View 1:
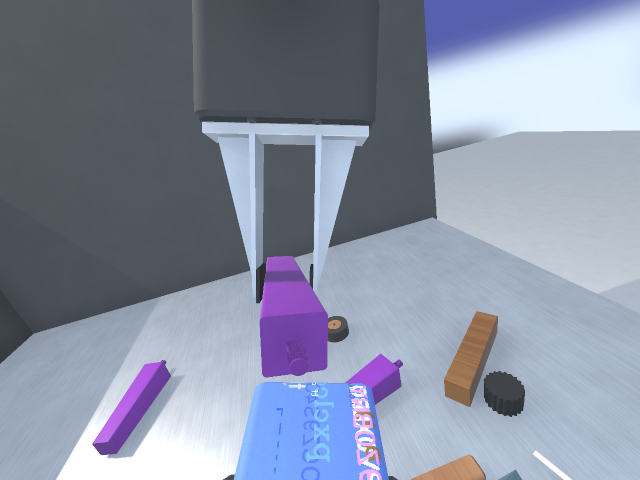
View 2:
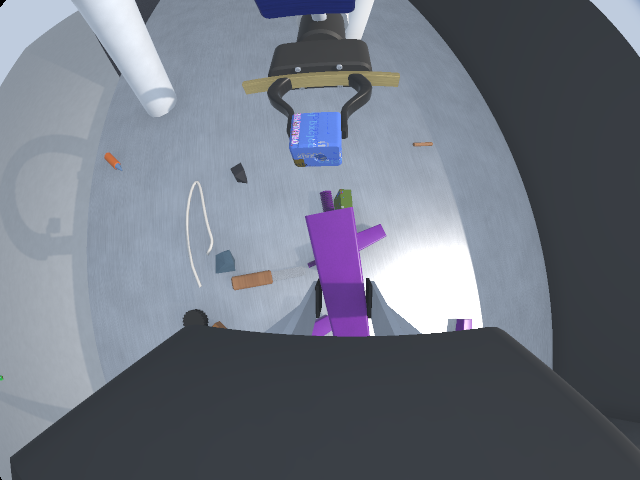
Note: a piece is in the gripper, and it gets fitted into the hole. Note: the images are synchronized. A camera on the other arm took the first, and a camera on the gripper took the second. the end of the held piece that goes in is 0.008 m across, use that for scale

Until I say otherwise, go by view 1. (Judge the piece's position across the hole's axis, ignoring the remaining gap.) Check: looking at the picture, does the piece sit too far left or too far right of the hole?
Too far left

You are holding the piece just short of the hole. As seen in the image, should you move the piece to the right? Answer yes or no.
Yes

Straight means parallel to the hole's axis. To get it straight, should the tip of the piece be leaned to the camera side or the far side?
Lean it 12° to the far side.

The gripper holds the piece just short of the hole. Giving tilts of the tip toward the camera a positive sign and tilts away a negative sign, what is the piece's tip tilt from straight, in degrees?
+12°

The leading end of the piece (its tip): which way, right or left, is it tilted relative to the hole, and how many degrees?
Right, 10°

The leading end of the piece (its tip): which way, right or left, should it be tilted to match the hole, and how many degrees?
Left, 10°

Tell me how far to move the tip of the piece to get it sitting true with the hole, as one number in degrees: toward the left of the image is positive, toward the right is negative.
10°

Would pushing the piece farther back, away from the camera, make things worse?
Yes

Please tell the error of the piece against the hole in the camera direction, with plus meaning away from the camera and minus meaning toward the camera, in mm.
+7 mm

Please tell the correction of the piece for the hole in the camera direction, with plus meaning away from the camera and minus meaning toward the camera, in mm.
-7 mm
